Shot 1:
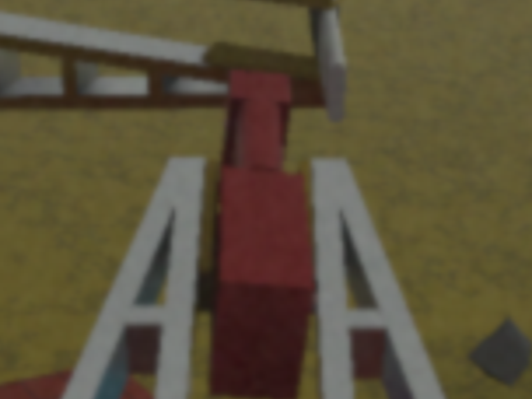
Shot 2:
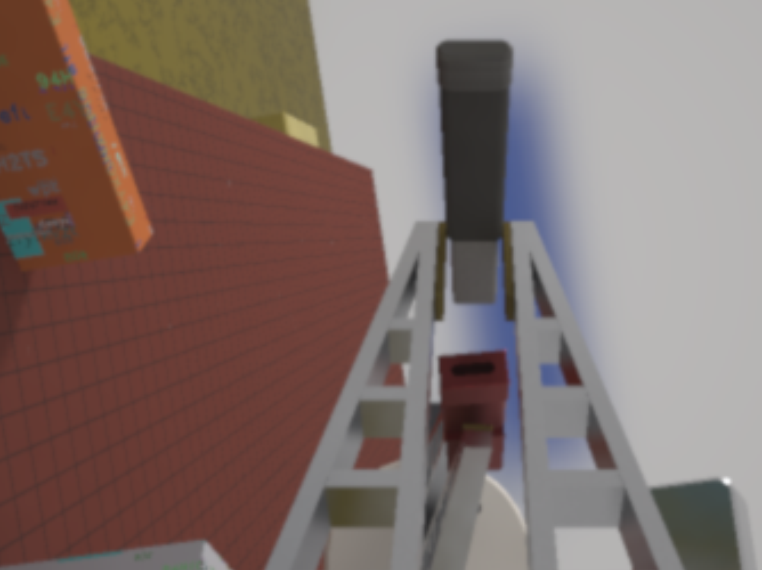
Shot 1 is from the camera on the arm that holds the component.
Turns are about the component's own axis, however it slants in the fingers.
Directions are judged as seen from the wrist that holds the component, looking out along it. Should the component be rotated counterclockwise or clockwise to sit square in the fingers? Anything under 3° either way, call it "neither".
counterclockwise

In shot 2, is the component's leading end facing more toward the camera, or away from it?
toward
